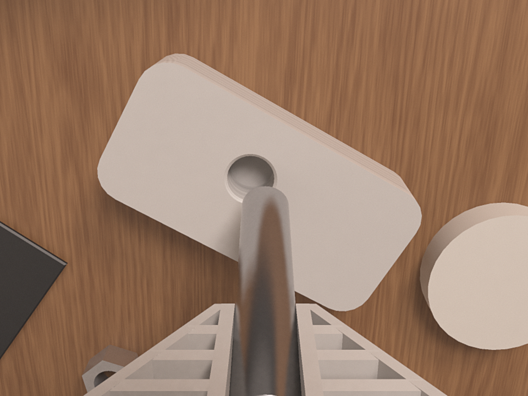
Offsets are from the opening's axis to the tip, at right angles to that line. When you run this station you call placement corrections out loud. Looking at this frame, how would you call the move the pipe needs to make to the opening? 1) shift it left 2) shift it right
1

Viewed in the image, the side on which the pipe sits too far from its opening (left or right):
Right

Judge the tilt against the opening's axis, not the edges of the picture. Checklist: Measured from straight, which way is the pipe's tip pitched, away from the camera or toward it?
The tip is pitched 10° toward the camera.

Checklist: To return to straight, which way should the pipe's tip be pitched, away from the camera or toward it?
The tip should be pitched 10° away from the camera.

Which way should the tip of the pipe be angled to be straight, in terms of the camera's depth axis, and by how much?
Away from the camera, 10°

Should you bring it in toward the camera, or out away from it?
In toward the camera

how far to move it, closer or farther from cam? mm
closer, 4 mm
